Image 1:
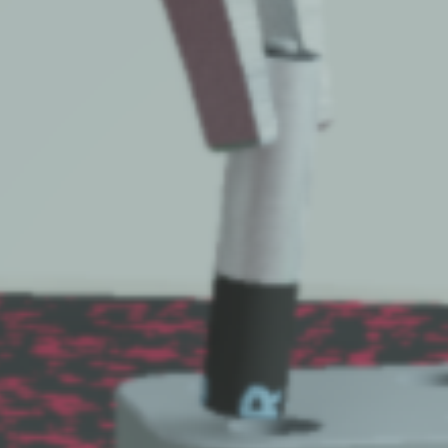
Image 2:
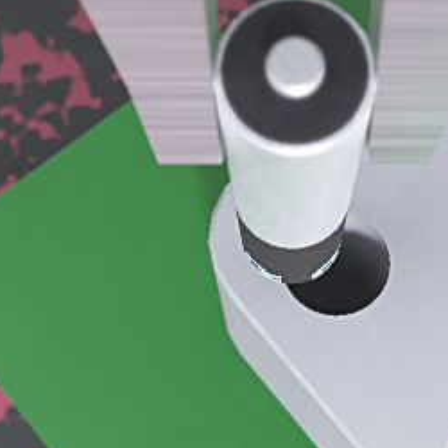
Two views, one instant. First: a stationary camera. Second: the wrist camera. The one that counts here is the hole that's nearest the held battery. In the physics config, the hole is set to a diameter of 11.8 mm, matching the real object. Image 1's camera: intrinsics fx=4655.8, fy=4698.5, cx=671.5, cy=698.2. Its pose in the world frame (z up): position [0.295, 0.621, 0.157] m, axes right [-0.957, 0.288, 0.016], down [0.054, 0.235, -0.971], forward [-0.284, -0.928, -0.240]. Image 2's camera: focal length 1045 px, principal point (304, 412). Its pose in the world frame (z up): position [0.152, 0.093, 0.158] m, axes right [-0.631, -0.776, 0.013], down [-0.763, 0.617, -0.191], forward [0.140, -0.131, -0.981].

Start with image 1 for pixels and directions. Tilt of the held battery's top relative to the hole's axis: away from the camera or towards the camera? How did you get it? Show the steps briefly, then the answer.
If it were straight, the held battery would be seen about 80° from end-on
It's seen about 77° from end-on
Its top leans 80 - 77 = 3° towards the camera, so its tip points away from the camera
So: Towards

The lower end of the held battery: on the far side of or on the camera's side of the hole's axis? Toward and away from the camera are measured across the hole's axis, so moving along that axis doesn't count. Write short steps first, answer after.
Image 1: tip at (242, 410), hole at (276, 426)
Image 2: tip at (291, 235), hole at (335, 263)
Let g be the gap along the axis, d the offset away from image 1's camera, and s the offset to the right in image 1
s ≈ -4.2 mm
In image 1 it looks 1.9 mm out along the axis: 0.98 g + 0.18 d = 1.9
In image 2 it looks -5.0 mm across the axis (right is positive): 0.82 d + 0.57 s = -5.0
Solving: g = 2.5 mm, d = -3.2 mm
So: Camera's side

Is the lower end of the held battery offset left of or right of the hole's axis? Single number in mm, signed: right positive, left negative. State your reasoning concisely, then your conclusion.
Tip at (242, 410), hole at (276, 426)
Gap along the axis ≈ 2.6 mm
Pushed straight in, it lands at (242, 430)
Its miss has a component of 33.9 px left
Scale that way ≈ 8.16 px/mm
Offset = 33.9 / 8.16 = 4.2 mm
So: -4.2

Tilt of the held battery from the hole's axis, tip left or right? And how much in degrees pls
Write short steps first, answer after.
Tip at (242, 410)
30 mm back along its center line: (268, 167)
If it were straight, that would be at (240, 163)
The difference has a component of 28.2 px right
At about 8.31 px/mm, that's 28.2 / 8.31 = 3.4 mm
Its top leans asin(3.4 / 30) = 7° that way, so its tip points left
So: Left, 7 degrees
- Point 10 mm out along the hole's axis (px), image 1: (275, 345)
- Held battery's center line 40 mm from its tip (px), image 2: (294, 94)
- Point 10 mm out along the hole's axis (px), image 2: (340, 229)
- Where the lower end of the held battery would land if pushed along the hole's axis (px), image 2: (291, 243)

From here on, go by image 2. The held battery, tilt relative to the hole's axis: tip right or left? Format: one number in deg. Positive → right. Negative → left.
-1

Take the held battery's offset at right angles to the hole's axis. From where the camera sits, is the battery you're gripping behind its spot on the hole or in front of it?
Behind

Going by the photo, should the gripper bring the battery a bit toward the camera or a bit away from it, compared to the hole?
A bit toward the camera, 1.9 mm.
